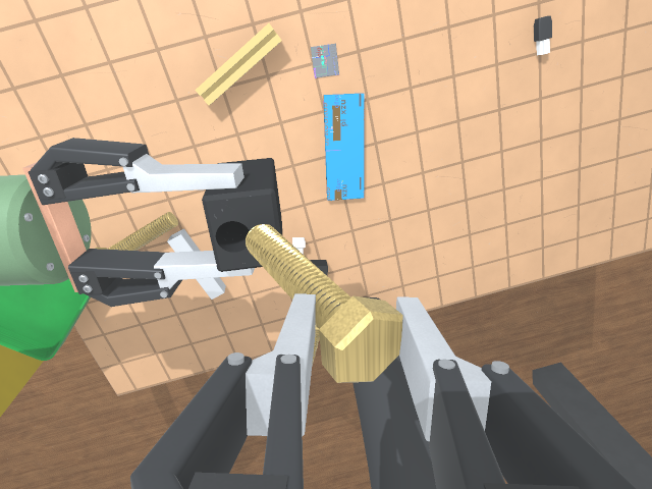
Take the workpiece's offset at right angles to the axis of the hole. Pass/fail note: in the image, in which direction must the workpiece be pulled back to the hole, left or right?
Left

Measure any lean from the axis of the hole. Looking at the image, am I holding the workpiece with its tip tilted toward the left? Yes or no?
Yes
